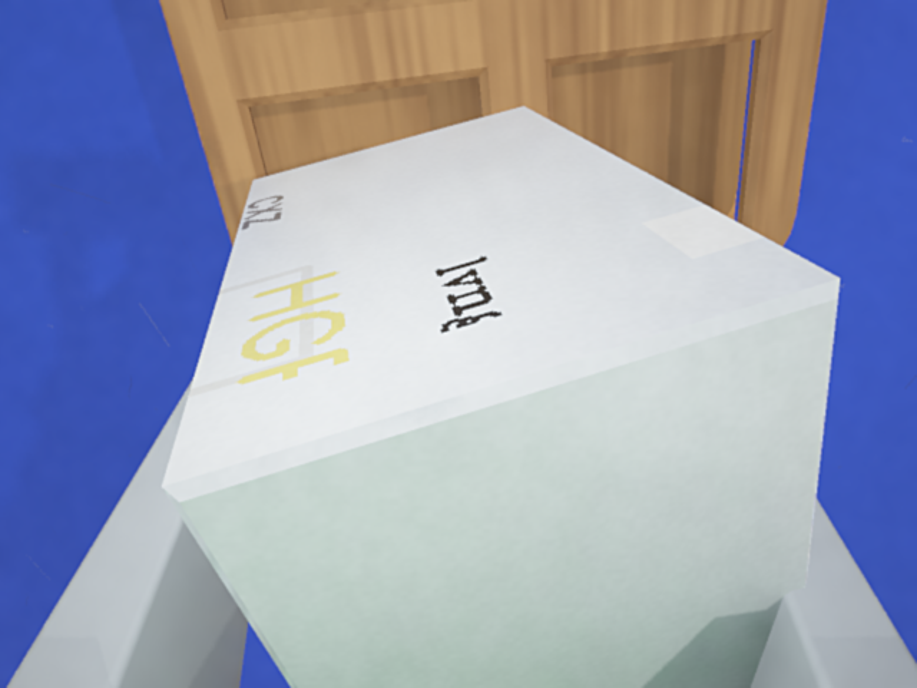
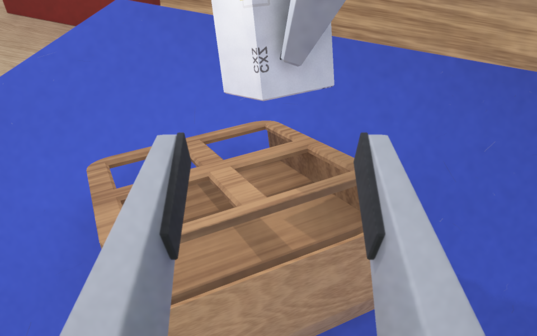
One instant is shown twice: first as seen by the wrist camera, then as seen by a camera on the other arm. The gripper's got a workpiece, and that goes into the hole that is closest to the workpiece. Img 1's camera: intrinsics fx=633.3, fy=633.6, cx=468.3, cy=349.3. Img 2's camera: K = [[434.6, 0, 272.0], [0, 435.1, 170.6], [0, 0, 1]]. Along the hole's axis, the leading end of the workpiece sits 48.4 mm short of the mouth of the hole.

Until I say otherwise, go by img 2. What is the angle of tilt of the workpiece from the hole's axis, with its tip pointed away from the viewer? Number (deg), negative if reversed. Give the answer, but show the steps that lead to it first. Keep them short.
If it were straight, the workpiece would be seen about 78° from end-on
It's seen about 81° from end-on
Its back end leans 81 - 78 = 3° away from the viewer, so its tip points toward the viewer
Final answer: -3
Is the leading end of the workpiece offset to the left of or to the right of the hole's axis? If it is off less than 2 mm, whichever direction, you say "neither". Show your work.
Tip at x=277, y=90, hole at x=290, y=167
Gap along the axis ≈ 48.4 mm
Pushed straight in, it lands at x=286, y=165
Its miss has a component of 3.9 px to the left
Scale that way ≈ 1.58 px/mm
Offset = 3.9 / 1.58 = 2.5 mm
Final answer: Left
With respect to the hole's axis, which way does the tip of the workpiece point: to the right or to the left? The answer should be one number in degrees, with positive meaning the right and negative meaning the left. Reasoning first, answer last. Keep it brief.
Tip at x=277, y=90
30 mm back along its center line: x=272, y=37
If it were straight, that would be at x=271, y=38
The difference has a component of 1.0 px to the right
At about 1.76 px/mm, that's 1.0 / 1.76 = 0.6 mm
Its back end leans asin(0.6 / 30) = 1° that way, so its tip points to the left
Final answer: -1
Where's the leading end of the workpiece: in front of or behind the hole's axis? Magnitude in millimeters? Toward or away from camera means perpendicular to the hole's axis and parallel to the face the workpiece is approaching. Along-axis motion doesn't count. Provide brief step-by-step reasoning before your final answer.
Img 2: tip at x=277, y=90, hole at x=290, y=167
Img 1: tip at x=424, y=266, hole at x=385, y=206
Let g be the gap along the axis, d the offset away from img 2's camera, and s the offset to the right in img 2
s ≈ -2.4 mm
In img 2 it looks 46.4 mm out along the axis: 0.93 g + 0.38 d = 46.4
In img 1 it looks 4.9 mm across the axis (right is positive): 0.89 d - 0.45 s = 4.9
Solving: g = 48.1 mm, d = 4.3 mm
Final answer: 4.3 mm behind
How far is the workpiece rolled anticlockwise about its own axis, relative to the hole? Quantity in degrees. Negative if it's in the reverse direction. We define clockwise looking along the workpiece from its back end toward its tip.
7
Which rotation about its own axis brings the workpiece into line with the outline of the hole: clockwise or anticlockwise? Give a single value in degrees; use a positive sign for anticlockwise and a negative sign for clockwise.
-7
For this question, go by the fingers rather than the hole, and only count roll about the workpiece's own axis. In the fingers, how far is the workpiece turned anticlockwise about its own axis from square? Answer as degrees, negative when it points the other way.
12
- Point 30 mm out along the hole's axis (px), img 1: x=393, y=243
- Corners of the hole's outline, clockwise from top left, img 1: x=247, y=107, x=480, y=77, x=499, y=288, x=302, y=321
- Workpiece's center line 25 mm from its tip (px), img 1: x=448, y=325
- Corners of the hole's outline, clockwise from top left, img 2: x=233, y=166, x=307, y=145, x=352, y=169, x=268, y=195
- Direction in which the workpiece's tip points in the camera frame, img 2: [0.10, 0.94, 0.33]
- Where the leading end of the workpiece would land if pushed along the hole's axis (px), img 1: x=404, y=202
